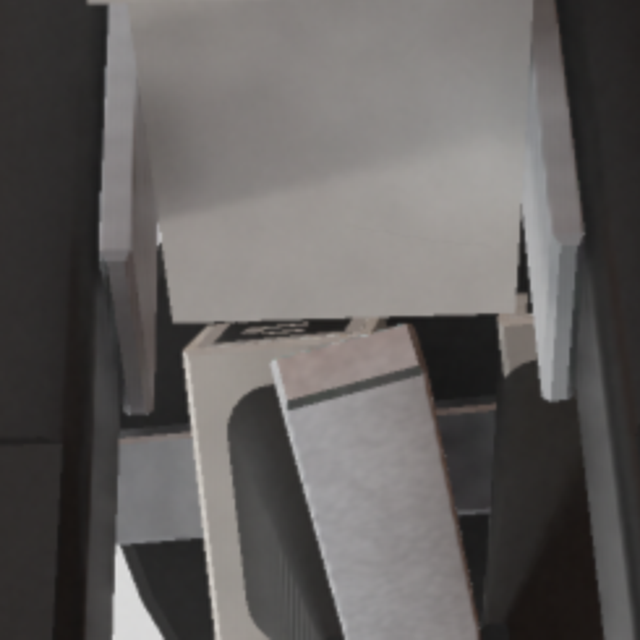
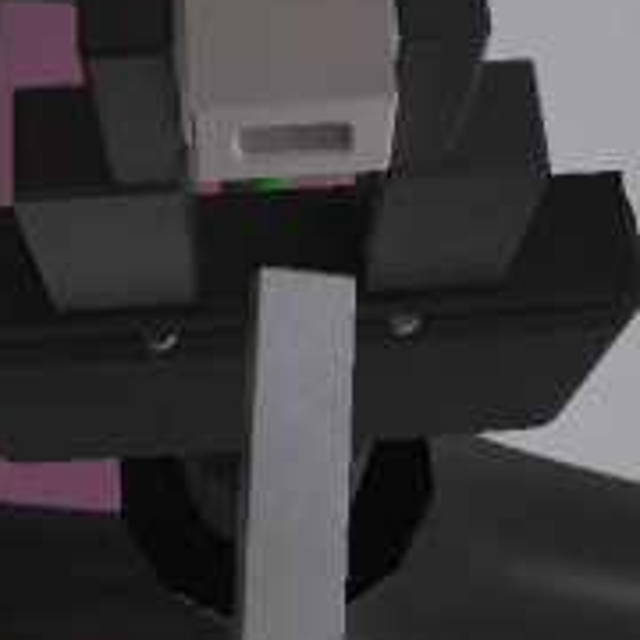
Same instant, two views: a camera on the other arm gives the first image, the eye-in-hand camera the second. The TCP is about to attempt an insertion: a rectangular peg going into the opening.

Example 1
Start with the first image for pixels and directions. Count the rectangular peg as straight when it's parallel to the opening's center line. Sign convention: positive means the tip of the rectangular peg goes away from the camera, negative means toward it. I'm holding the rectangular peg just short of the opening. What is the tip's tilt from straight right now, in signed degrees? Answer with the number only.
7

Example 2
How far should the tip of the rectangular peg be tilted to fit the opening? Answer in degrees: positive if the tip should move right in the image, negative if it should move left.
+7°

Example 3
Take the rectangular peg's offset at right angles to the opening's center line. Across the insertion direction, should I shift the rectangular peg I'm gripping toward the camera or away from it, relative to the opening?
I should shift it away from the camera.

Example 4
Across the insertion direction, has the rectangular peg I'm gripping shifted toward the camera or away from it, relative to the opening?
It has shifted toward the camera.

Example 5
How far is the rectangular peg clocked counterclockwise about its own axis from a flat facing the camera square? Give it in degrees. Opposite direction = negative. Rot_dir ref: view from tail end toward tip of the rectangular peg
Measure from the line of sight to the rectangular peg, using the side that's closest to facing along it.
-2

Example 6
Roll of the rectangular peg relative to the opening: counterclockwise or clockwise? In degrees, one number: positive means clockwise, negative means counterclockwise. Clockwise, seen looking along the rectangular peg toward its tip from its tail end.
12
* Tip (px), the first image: (347, 362)
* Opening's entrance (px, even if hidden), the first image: (340, 216)
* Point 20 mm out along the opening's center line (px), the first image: (347, 395)
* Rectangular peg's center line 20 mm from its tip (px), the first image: (392, 549)
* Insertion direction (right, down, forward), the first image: [-0.06, -0.64, -0.77]
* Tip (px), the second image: (303, 276)
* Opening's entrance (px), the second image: (293, 142)
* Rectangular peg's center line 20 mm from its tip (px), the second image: (293, 502)
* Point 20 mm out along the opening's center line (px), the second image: (311, 347)
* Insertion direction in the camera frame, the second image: [-0.09, -0.91, 0.41]
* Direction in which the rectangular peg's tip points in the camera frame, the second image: [0.03, -0.95, 0.31]
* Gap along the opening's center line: 12 mm
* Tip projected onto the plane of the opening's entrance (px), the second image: (292, 153)
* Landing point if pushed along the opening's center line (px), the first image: (342, 247)
